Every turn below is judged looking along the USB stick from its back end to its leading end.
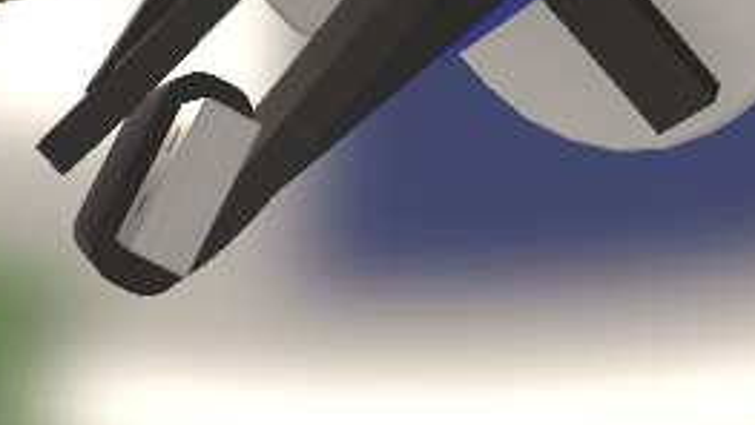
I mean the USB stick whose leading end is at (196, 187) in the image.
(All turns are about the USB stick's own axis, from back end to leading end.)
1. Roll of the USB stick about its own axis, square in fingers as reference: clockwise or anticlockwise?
clockwise
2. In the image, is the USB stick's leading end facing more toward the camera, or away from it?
toward
